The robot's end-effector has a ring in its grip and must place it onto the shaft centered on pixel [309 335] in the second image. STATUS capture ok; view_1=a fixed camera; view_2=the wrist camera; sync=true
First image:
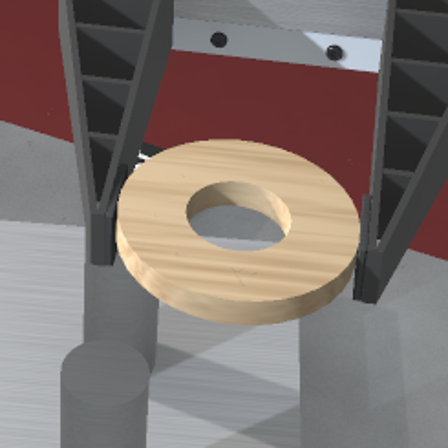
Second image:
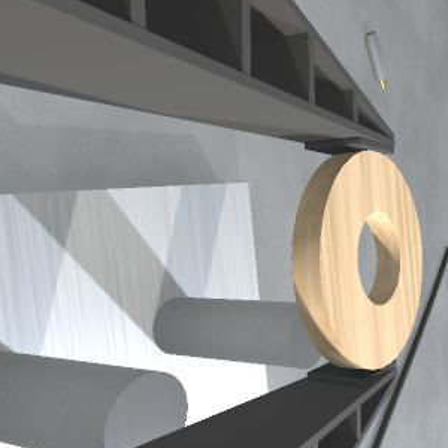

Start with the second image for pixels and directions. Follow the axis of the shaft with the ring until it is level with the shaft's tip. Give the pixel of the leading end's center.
(267, 258)

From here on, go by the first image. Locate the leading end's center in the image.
(235, 239)

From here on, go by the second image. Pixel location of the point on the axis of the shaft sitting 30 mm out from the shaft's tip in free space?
(392, 342)

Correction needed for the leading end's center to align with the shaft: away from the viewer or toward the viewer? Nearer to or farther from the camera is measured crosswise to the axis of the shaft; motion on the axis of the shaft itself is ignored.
Away

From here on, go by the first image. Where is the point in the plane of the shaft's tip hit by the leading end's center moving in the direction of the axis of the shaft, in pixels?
(227, 329)

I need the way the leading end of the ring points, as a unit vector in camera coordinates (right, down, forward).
[-0.03, 0.83, 0.56]

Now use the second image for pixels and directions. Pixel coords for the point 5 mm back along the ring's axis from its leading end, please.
(371, 258)

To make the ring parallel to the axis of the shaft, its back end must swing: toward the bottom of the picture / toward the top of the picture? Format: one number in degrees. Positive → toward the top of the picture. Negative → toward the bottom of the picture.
-1

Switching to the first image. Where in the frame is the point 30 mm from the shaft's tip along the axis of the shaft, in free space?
(107, 280)

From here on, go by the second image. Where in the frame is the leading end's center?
(355, 258)

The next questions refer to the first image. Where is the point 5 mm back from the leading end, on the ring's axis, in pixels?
(237, 223)

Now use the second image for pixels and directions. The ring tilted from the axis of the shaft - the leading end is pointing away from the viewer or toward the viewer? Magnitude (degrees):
1° away

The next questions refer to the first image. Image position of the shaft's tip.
(105, 372)
